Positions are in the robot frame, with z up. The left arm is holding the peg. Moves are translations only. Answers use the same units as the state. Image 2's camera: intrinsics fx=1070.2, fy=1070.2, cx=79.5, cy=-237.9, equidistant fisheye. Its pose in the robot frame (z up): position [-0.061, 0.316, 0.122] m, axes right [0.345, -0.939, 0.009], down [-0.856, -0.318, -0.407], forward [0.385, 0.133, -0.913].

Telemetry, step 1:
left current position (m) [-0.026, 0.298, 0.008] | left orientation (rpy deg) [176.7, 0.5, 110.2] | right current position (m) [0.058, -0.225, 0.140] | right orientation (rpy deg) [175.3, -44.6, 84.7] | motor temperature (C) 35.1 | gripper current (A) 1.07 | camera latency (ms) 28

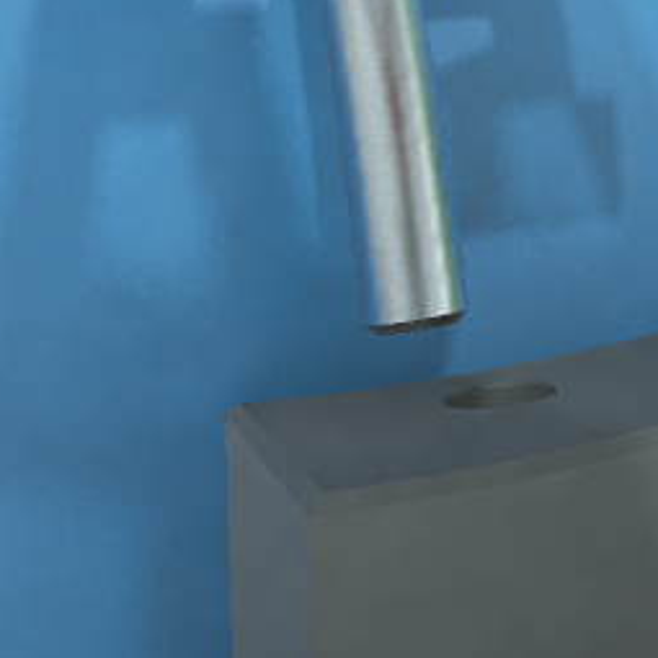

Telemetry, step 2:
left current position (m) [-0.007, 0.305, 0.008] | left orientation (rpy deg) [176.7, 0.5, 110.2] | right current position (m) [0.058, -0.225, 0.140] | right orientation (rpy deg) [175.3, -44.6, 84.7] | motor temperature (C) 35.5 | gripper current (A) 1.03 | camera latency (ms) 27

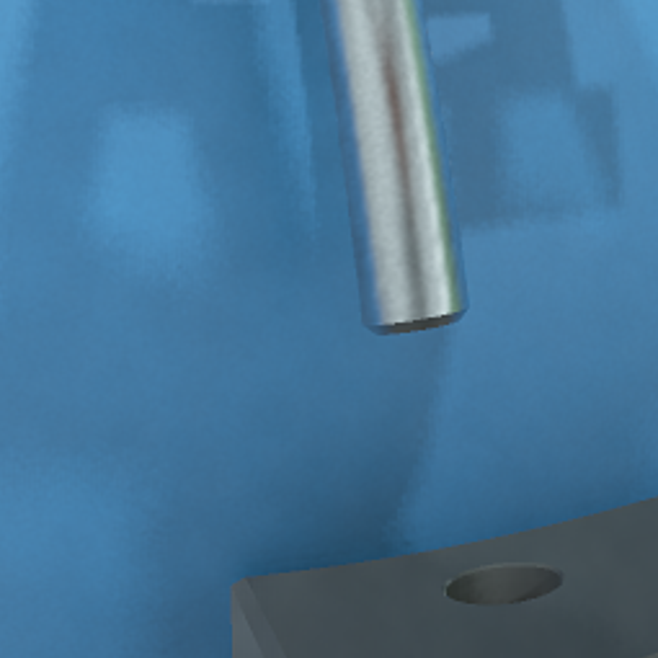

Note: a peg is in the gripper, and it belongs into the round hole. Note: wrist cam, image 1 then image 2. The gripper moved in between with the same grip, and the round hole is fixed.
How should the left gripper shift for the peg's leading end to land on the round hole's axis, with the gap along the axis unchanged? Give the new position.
[-0.004, 0.298, 0.009]
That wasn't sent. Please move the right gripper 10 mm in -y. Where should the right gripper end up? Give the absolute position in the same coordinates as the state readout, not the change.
[0.058, -0.235, 0.140]
